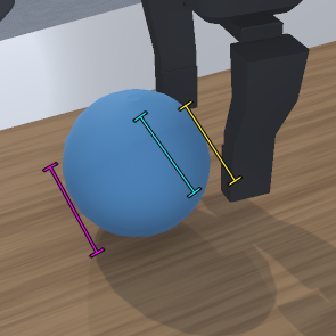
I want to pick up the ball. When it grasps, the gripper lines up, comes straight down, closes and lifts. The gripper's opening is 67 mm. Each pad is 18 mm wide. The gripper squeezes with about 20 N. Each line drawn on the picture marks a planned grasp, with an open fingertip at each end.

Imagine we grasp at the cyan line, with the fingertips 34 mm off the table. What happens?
It's held firmly, and lifts cleanly.
